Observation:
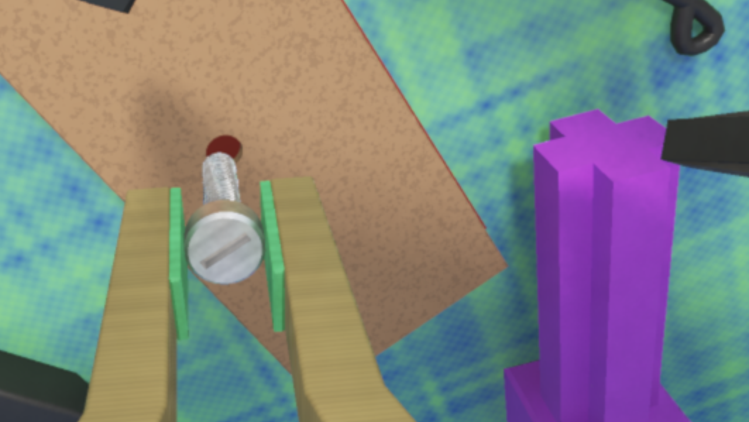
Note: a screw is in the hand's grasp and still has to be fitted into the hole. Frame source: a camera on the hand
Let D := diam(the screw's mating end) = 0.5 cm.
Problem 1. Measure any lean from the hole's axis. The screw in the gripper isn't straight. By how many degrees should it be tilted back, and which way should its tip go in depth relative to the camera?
6°, tip toward the camera
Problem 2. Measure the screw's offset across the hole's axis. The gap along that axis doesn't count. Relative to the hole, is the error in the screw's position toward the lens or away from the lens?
Toward the lens
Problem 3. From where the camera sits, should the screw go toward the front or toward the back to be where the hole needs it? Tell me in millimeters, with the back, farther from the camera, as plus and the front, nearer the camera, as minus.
+1.7 mm
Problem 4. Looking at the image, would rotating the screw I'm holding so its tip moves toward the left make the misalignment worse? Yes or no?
No
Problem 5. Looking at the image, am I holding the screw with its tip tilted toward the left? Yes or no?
No
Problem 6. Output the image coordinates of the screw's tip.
(219, 167)
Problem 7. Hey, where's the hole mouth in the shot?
(224, 152)
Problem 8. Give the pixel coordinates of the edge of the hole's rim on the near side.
(218, 136)
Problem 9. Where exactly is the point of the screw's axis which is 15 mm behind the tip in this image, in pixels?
(222, 214)
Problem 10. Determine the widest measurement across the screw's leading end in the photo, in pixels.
33
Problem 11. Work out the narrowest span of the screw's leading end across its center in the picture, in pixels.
30
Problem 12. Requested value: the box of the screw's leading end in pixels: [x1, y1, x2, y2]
[202, 152, 235, 182]
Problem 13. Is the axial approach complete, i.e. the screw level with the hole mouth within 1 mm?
no
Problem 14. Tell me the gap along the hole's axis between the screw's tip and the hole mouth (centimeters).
0.72
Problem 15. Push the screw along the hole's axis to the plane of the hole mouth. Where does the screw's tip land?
(211, 146)
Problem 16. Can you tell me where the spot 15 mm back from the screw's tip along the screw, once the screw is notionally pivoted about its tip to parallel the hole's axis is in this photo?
(239, 221)
